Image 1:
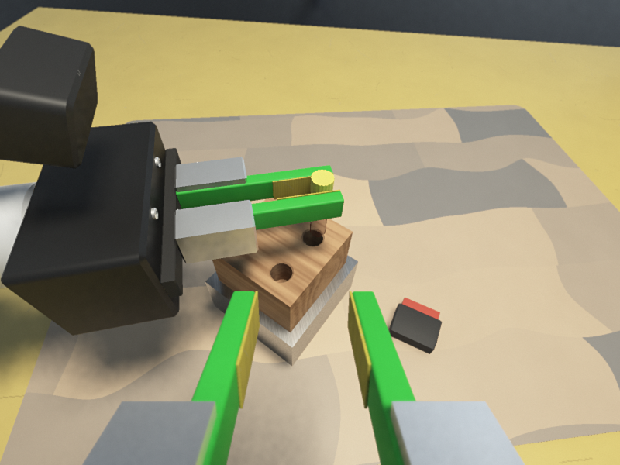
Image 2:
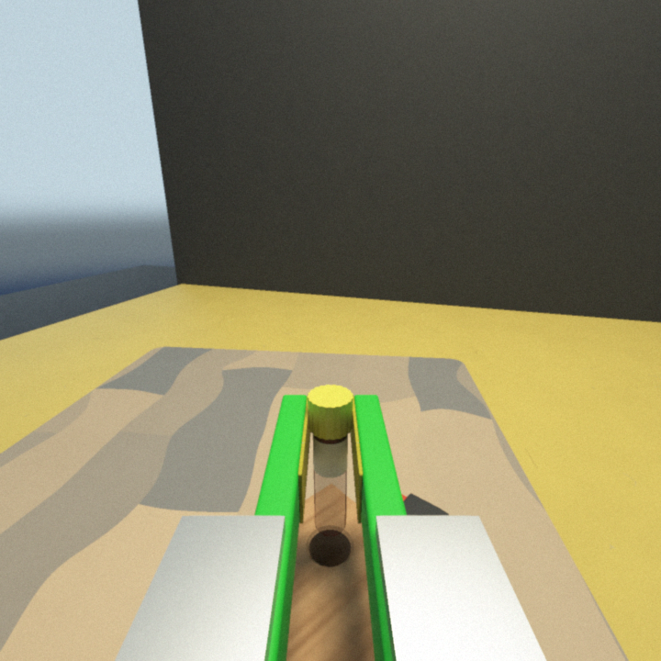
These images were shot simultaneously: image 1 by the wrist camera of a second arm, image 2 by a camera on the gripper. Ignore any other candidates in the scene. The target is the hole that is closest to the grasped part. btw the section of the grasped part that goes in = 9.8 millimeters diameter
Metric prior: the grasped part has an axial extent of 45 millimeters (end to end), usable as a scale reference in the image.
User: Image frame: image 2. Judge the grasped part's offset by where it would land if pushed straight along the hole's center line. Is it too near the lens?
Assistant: No
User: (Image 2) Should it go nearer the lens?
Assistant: Yes
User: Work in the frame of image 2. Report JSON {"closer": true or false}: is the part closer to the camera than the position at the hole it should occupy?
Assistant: {"closer": false}
